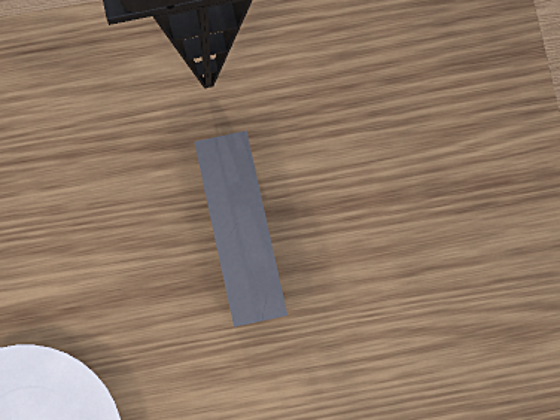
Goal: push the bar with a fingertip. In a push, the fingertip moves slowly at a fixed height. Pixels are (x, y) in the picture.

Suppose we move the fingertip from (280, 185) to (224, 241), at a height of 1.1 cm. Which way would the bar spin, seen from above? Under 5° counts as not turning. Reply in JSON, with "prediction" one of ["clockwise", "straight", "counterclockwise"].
{"prediction": "counterclockwise"}
